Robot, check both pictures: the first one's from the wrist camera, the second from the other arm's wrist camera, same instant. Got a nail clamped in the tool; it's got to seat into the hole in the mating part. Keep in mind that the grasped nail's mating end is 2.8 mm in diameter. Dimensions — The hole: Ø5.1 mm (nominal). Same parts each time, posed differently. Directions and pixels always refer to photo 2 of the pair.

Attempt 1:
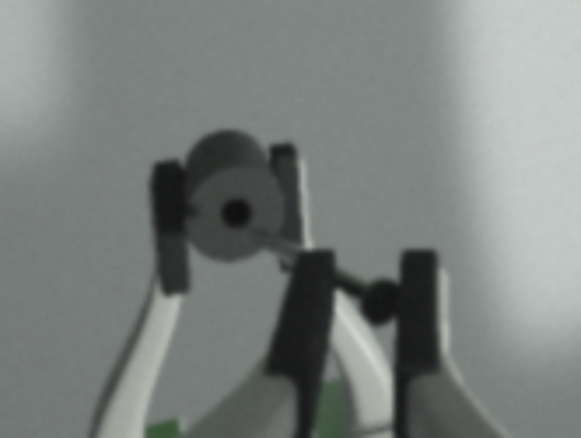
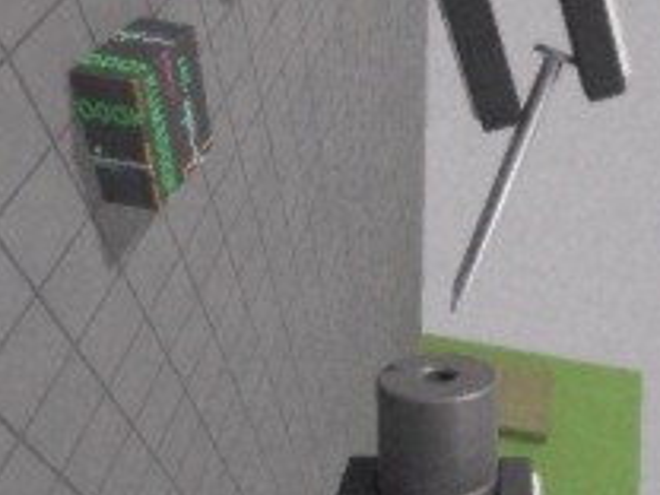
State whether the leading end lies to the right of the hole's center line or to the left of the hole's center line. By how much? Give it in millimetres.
Right, 1.9 mm

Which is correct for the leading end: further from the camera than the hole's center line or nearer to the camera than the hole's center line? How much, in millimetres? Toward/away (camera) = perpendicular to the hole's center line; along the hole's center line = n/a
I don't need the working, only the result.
Nearer, 0.4 mm

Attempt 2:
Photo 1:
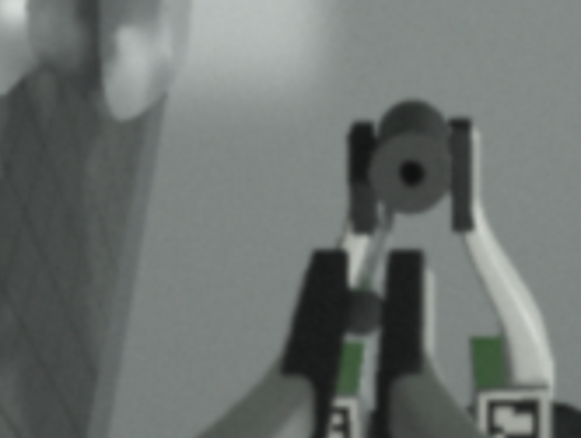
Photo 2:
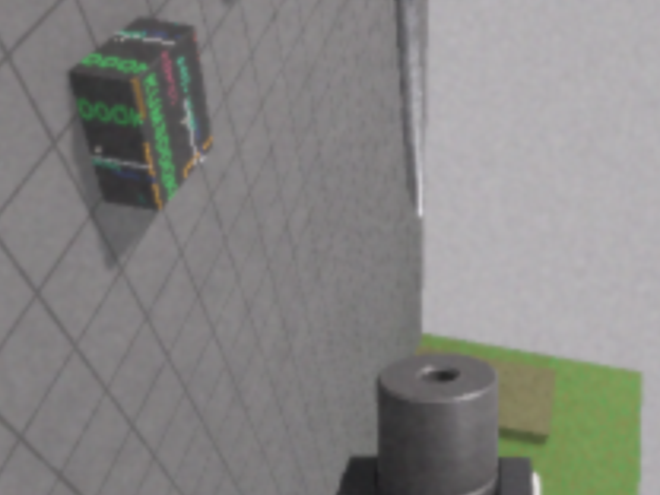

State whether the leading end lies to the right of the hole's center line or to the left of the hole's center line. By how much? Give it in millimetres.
Left, 2.6 mm

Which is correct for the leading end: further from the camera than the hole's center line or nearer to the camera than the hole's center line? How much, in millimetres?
Further, 1.8 mm

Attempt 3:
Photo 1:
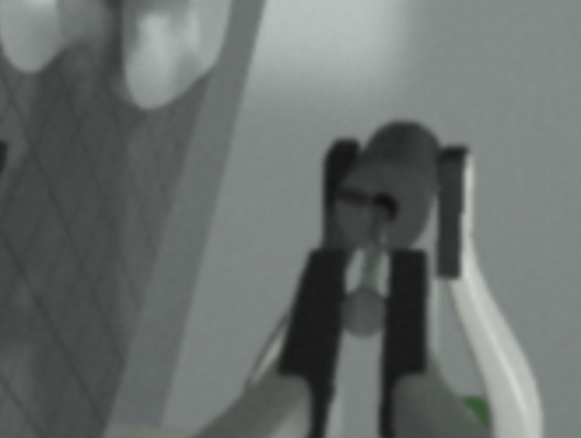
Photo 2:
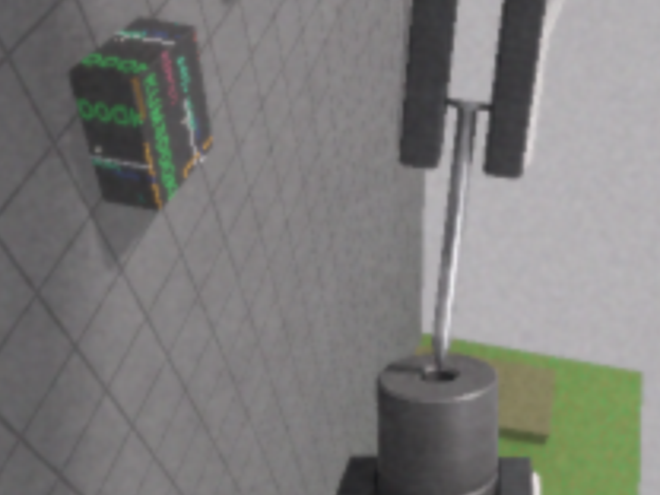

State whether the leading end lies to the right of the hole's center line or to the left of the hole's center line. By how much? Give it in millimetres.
0.0 mm

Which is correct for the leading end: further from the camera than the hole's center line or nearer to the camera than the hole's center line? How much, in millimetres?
Further, 0.7 mm

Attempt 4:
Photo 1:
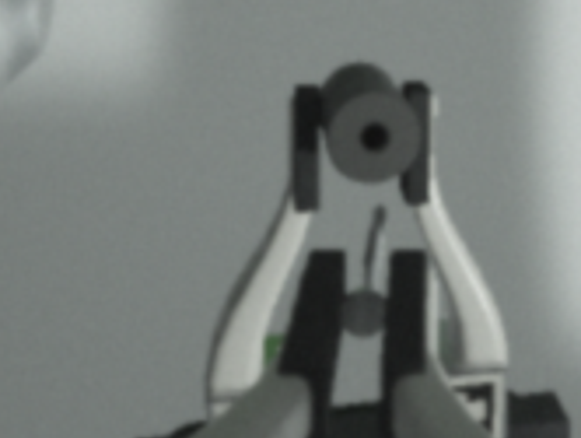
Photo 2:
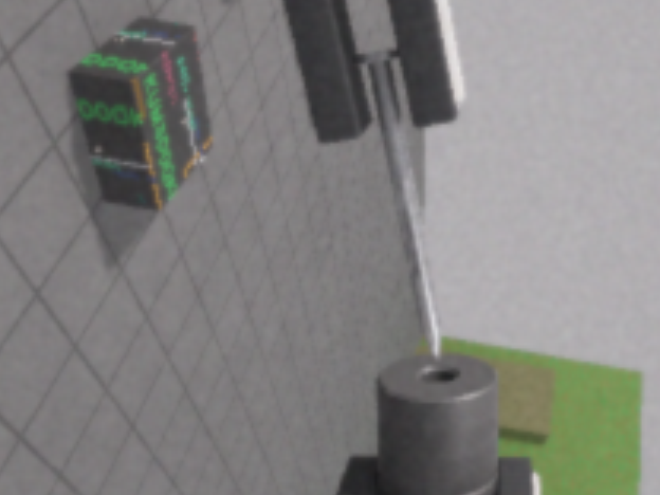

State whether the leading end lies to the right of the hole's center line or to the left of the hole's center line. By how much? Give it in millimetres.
Left, 0.1 mm

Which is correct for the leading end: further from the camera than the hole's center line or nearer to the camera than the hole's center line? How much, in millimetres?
Nearer, 10.1 mm
